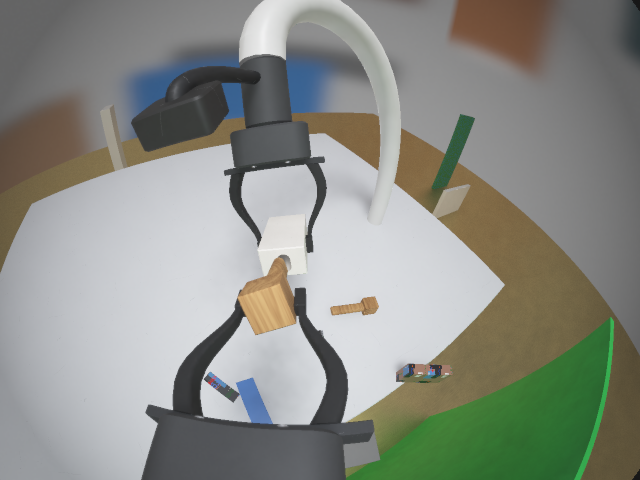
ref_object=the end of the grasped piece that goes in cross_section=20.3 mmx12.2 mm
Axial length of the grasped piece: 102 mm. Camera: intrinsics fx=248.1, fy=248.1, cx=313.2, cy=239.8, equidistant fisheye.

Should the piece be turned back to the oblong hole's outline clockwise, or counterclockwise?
clockwise

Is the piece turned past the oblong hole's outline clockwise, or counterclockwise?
counterclockwise

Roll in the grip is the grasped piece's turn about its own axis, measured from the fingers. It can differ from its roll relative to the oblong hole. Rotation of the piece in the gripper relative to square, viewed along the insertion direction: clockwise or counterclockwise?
Counterclockwise

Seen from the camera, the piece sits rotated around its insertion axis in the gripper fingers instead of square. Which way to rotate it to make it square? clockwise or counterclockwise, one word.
clockwise

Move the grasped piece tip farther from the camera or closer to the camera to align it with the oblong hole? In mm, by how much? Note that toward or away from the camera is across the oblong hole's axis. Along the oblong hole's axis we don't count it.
closer, 1 mm

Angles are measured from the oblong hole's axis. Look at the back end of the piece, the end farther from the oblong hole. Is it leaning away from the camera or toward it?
Toward it

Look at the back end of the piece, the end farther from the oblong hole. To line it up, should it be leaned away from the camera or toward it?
Away
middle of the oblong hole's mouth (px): (284,263)
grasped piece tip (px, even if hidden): (280,266)
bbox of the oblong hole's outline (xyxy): [276, 254, 291, 272]
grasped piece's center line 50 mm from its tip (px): (275,283)
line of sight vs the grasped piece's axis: 17 deg
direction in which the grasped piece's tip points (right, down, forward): [-0.04, -0.17, 0.98]
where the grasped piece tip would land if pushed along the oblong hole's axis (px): (281,263)
